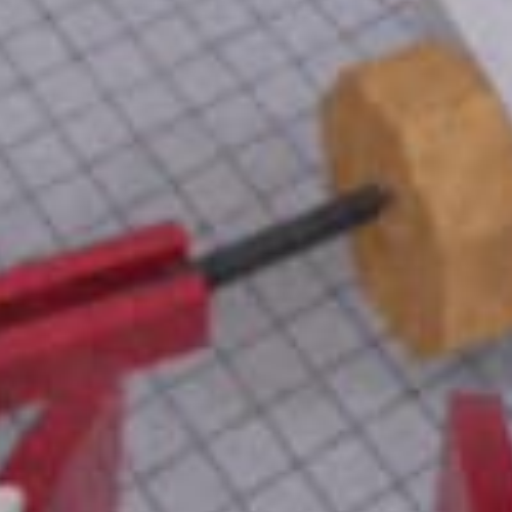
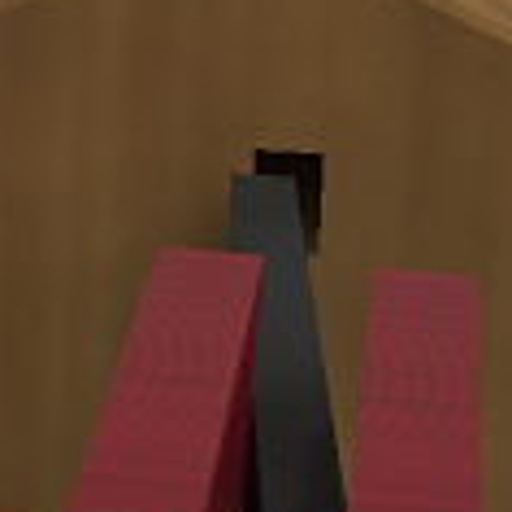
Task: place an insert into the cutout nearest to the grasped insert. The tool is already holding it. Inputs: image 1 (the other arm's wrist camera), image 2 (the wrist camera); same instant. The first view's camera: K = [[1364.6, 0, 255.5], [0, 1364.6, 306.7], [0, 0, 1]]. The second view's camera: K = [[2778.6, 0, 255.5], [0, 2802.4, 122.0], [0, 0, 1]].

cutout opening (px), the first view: (390, 201)
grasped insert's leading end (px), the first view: (377, 200)
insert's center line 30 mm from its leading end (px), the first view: (246, 256)
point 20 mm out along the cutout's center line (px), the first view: (300, 231)
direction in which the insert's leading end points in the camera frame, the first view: [0.89, -0.39, 0.22]
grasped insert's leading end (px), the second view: (259, 222)
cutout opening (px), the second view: (286, 202)
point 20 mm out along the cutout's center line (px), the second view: (273, 287)
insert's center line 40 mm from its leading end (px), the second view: (283, 428)
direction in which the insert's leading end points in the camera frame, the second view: [-0.03, -0.27, 0.96]
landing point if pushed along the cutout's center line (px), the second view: (261, 214)
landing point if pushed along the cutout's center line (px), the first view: (386, 197)
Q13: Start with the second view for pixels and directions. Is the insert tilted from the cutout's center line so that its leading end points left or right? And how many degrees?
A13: left, 5.1 degrees
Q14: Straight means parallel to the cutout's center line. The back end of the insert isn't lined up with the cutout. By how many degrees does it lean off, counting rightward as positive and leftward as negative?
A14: +5.1°
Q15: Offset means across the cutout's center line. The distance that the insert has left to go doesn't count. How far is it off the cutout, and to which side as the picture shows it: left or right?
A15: 2 mm to the left
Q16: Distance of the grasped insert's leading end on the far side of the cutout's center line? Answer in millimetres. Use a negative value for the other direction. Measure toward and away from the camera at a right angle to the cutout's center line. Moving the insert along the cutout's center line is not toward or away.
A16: 1
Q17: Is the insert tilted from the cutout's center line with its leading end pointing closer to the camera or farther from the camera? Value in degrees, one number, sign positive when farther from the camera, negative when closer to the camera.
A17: -0.3
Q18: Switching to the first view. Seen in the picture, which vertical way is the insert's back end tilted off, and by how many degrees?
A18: Down, 4.8°
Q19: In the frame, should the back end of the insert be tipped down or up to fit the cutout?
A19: up
